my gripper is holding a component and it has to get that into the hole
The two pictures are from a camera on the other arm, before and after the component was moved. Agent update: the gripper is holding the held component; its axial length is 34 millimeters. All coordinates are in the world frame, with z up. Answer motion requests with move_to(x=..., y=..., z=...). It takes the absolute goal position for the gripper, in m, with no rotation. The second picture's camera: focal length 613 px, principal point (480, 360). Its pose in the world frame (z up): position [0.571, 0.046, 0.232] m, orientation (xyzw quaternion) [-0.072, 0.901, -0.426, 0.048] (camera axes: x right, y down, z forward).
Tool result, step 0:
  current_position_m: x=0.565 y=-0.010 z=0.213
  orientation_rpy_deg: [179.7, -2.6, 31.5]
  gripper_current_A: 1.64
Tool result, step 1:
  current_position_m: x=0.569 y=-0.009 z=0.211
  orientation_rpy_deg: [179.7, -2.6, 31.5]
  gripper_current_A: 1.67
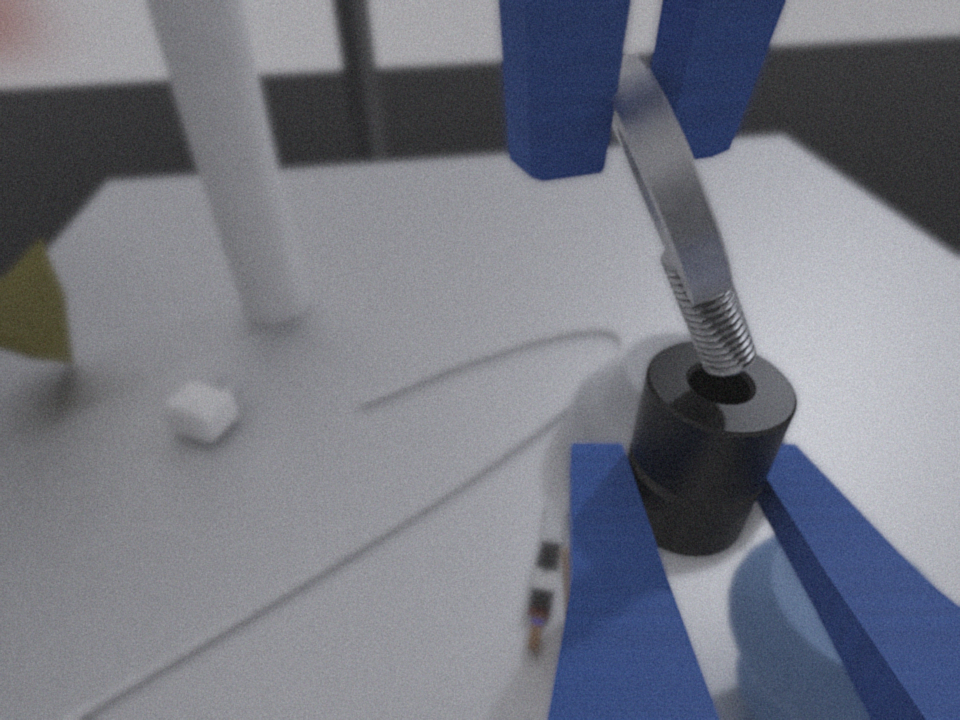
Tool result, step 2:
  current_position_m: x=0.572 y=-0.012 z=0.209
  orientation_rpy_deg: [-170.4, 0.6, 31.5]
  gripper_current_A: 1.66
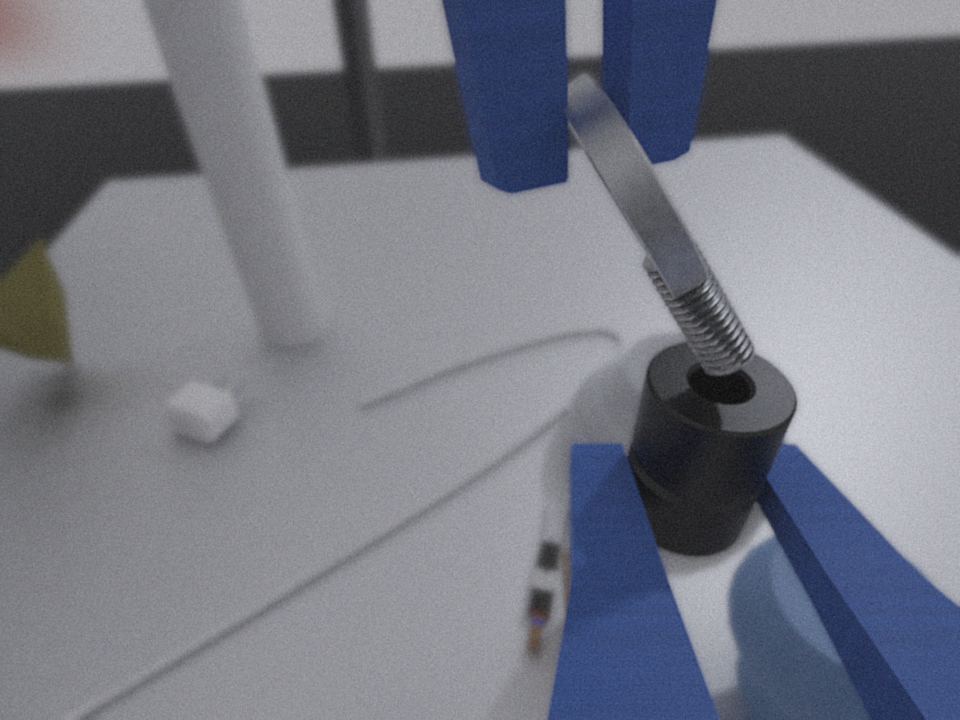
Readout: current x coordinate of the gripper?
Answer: 0.572
